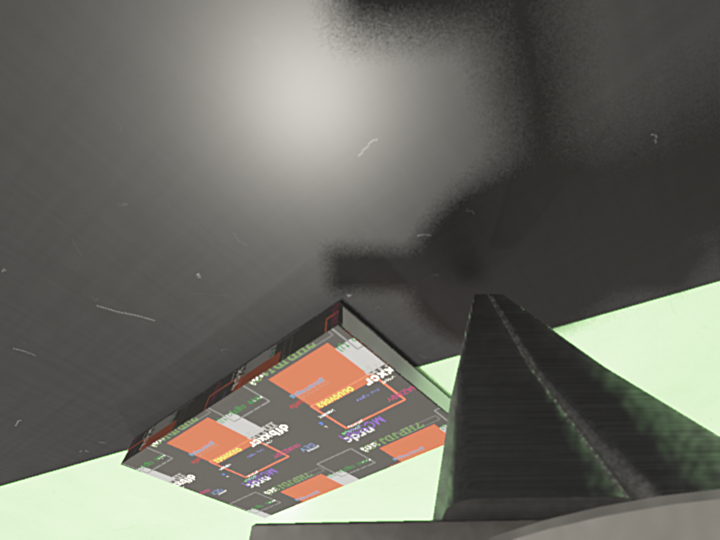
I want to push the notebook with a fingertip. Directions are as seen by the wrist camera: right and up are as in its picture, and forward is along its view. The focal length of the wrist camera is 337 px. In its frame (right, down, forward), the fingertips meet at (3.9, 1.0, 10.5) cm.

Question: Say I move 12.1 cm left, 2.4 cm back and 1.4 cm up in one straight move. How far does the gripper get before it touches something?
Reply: All the way

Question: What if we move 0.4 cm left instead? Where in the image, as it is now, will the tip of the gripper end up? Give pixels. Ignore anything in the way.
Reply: (471, 301)
